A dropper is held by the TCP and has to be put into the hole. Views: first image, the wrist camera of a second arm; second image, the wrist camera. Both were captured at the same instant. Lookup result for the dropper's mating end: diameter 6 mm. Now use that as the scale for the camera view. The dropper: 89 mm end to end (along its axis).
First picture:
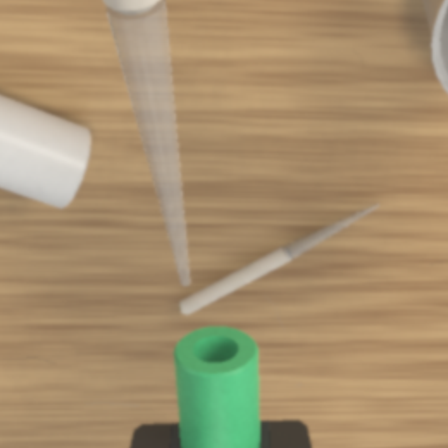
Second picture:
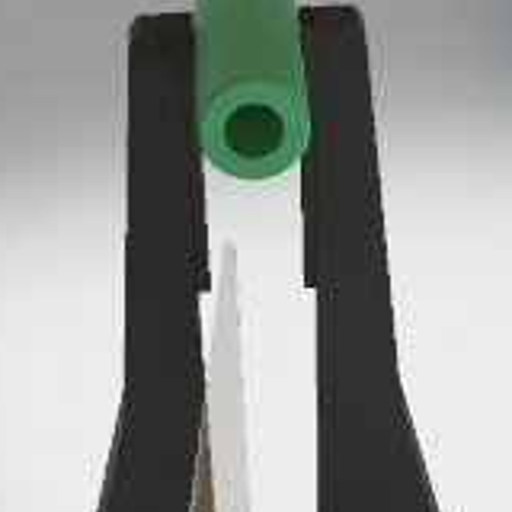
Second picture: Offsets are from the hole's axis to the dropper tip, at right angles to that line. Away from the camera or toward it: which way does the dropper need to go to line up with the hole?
toward
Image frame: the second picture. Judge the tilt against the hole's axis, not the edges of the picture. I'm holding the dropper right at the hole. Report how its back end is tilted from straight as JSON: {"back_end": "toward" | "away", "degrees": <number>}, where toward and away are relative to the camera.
{"back_end": "away", "degrees": 11.1}
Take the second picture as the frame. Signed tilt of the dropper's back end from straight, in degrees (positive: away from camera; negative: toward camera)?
+11.1°
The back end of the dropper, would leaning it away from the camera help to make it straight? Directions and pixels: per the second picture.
No
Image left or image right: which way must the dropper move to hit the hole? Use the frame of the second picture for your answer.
Image right
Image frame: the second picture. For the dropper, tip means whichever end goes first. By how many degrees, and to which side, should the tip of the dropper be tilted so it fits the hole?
3.9° to the left
